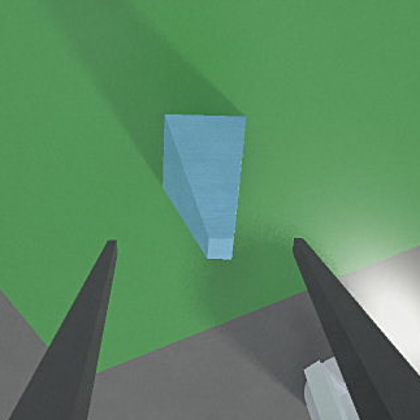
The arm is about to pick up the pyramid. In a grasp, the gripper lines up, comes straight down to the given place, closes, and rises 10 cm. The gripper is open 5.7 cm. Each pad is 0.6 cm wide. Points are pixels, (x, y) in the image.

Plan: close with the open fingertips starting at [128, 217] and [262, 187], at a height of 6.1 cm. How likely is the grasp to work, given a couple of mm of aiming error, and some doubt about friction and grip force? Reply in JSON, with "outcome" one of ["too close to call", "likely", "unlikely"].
{"outcome": "likely"}
